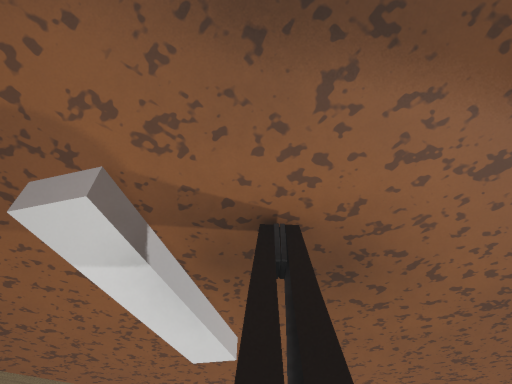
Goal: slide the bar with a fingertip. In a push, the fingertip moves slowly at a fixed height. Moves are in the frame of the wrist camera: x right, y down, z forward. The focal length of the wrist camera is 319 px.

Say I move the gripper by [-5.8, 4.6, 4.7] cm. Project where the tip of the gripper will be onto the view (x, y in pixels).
[168, 305]

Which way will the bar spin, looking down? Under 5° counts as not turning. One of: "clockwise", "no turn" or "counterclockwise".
clockwise
